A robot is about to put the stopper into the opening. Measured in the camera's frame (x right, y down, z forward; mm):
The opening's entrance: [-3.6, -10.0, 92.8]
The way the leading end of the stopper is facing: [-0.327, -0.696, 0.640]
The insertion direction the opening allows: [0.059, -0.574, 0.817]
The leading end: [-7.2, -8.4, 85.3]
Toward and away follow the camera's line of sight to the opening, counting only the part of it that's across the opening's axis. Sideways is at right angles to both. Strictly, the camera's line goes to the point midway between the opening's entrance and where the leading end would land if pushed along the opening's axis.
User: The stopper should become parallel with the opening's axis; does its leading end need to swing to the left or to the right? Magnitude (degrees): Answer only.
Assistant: right, 25°

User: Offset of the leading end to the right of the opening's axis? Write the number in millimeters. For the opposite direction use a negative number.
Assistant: -3.8

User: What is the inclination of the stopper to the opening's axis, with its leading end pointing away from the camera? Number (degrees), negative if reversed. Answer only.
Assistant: -7

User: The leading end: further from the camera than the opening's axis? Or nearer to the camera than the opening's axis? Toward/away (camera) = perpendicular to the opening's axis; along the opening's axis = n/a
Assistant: nearer
